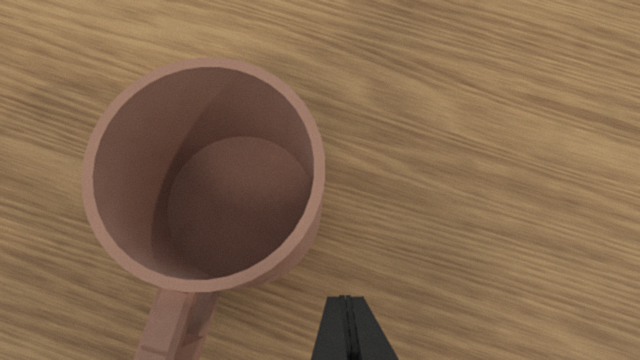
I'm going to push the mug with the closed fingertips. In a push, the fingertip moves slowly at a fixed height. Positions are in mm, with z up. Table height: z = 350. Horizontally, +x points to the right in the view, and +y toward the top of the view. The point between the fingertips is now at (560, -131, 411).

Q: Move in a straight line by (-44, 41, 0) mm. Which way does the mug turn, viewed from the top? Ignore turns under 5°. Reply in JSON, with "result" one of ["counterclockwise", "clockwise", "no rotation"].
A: {"result": "counterclockwise"}

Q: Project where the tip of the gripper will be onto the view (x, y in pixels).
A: (216, 185)

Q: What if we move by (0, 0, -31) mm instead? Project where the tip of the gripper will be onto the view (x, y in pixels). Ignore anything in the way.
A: (339, 303)

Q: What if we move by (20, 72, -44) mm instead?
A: (379, 139)

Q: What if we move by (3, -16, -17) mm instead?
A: (350, 351)
